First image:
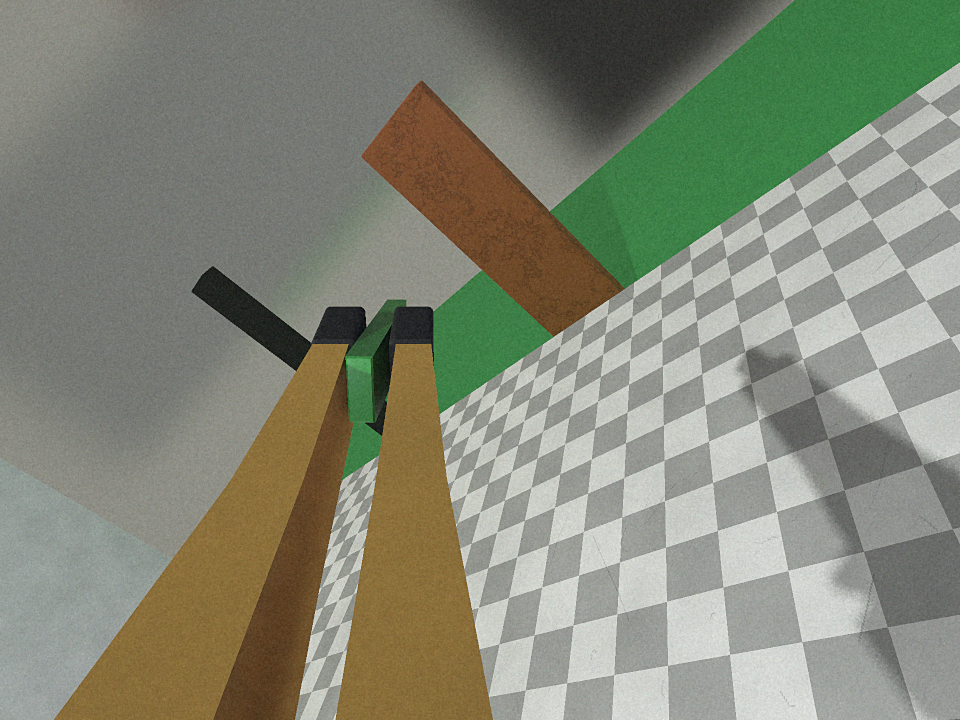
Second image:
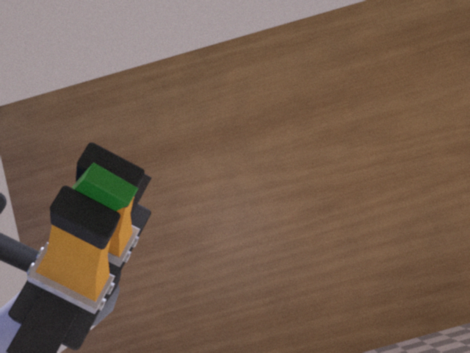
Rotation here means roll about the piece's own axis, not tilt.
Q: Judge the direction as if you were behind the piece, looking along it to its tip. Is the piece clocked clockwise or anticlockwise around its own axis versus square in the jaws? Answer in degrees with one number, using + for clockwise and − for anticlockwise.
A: 0.4
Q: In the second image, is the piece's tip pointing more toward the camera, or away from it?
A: toward
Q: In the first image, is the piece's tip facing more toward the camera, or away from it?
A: away
